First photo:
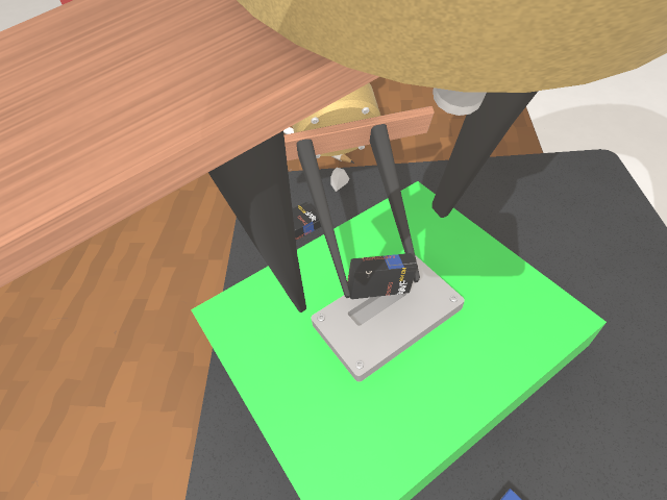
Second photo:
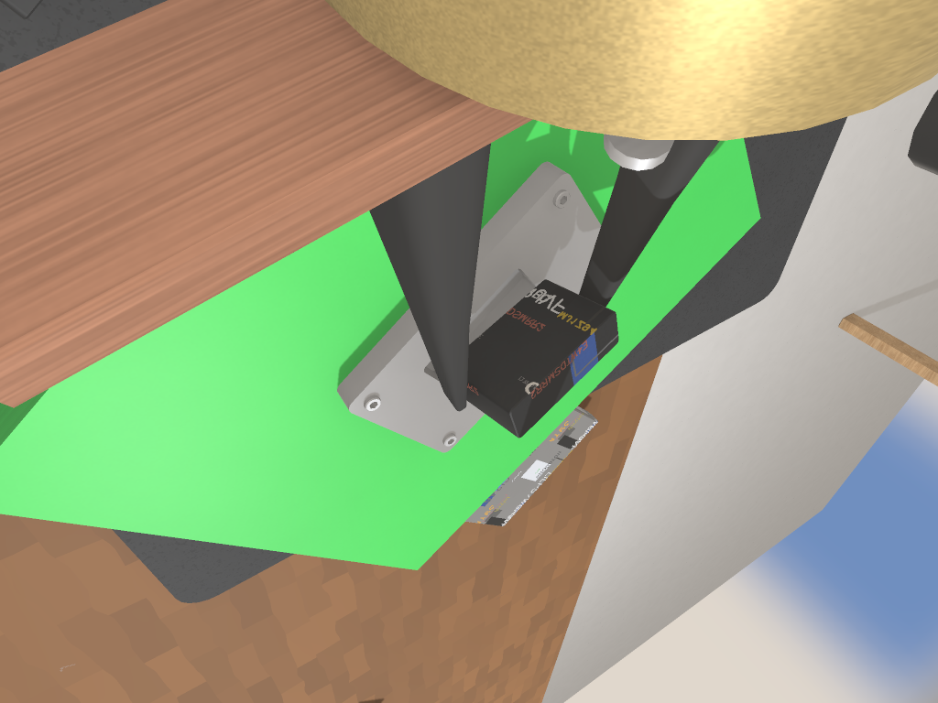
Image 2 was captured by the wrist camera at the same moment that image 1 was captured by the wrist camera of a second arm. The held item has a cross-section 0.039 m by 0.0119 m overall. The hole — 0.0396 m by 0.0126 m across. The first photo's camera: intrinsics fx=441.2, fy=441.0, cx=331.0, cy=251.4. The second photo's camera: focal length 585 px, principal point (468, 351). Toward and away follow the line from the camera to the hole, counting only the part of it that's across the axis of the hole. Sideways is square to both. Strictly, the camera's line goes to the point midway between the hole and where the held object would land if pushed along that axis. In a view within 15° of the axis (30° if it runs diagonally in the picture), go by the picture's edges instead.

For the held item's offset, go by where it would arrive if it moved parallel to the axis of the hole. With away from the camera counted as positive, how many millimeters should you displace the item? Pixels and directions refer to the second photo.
3.3 mm

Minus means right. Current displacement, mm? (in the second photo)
-2.9 mm

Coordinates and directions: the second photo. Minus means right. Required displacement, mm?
2.9 mm

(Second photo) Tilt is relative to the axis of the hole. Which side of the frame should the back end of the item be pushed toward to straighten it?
Left

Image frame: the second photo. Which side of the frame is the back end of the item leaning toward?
Right

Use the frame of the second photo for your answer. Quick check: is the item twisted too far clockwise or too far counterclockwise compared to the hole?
clockwise
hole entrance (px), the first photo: (377, 303)
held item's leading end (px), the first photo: (378, 289)
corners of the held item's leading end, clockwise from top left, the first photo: (346, 285), (404, 279), (410, 293), (350, 299)
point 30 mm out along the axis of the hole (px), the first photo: (377, 275)
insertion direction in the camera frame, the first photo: [0.08, 0.64, 0.76]
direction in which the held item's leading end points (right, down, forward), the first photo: [-0.08, 0.72, 0.69]
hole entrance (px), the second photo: (480, 328)
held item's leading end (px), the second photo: (501, 334)
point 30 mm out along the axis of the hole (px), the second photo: (544, 393)
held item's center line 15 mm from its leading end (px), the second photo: (542, 358)
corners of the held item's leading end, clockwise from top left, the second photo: (443, 366), (546, 277), (552, 307), (456, 394)
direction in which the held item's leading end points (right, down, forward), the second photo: [-0.66, -0.42, 0.62]
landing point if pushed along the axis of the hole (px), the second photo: (482, 316)
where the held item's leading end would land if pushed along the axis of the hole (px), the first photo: (378, 297)
